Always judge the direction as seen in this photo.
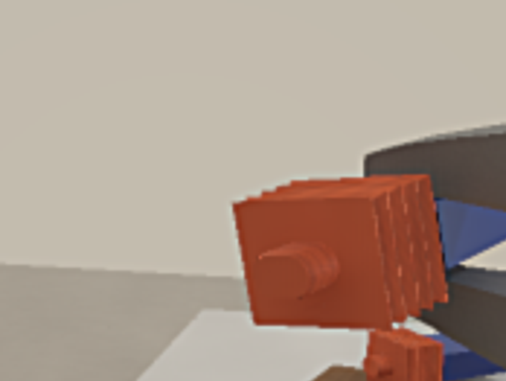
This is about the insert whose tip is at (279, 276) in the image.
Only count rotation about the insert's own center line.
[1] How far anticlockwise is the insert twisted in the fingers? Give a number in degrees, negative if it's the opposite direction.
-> 9
